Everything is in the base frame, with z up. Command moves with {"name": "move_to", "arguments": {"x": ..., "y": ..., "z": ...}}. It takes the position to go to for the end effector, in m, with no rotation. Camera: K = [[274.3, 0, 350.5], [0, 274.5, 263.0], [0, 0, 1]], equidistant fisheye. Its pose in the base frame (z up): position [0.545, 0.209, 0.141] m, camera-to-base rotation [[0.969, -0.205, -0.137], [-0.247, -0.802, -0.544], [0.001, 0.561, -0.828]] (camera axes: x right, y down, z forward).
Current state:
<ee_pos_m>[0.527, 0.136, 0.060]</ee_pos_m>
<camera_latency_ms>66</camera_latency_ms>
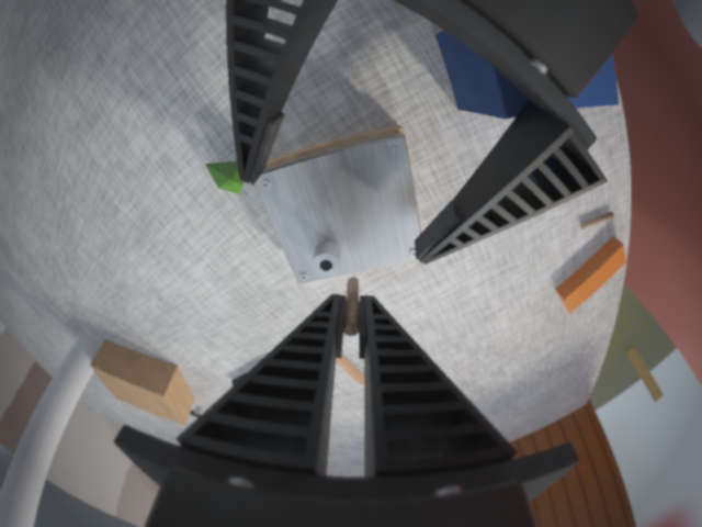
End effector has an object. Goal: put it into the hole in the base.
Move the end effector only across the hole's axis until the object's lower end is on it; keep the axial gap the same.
{"name": "move_to", "arguments": {"x": 0.516, "y": 0.144, "z": 0.060}}
